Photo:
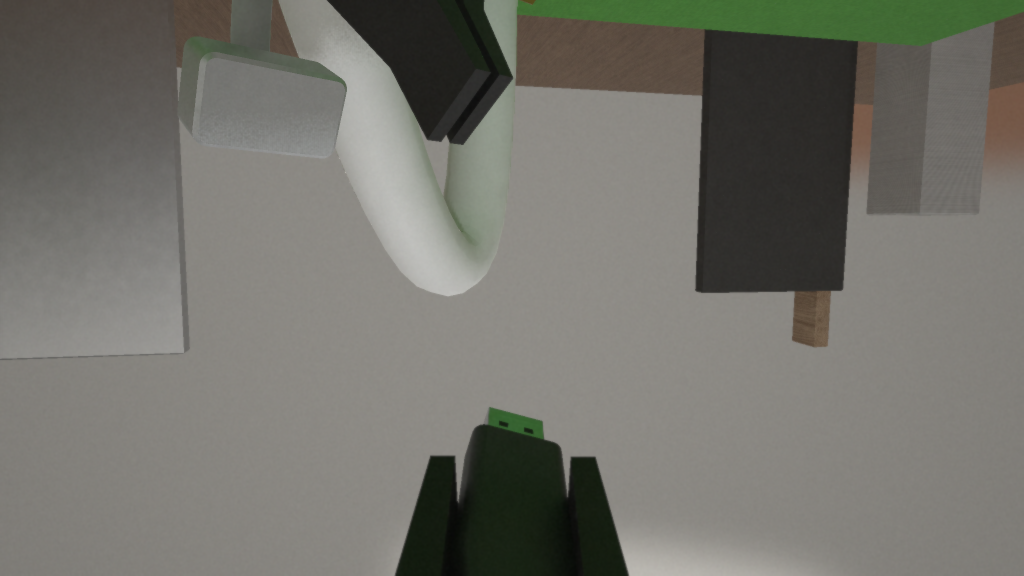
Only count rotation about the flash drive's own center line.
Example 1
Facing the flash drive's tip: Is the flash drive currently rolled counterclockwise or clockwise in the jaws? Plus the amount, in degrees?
Counterclockwise, 16 degrees
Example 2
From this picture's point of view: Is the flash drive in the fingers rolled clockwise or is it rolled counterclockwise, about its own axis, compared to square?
Clockwise
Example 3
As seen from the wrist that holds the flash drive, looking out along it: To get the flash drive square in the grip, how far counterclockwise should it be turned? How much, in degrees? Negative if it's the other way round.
+16
